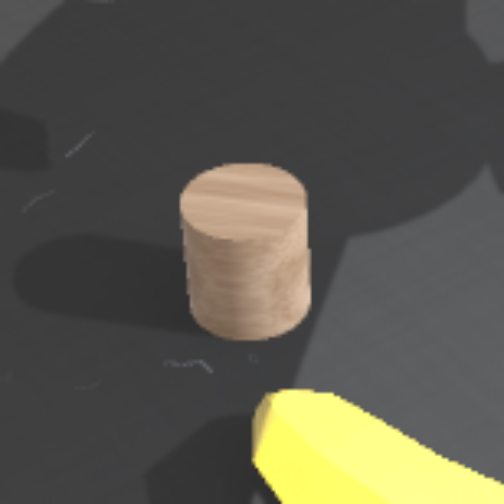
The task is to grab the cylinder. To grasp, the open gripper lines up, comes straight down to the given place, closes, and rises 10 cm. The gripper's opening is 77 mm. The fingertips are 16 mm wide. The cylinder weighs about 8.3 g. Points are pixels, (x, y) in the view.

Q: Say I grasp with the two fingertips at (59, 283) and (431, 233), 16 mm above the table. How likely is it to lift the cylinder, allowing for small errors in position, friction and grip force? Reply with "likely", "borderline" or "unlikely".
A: likely
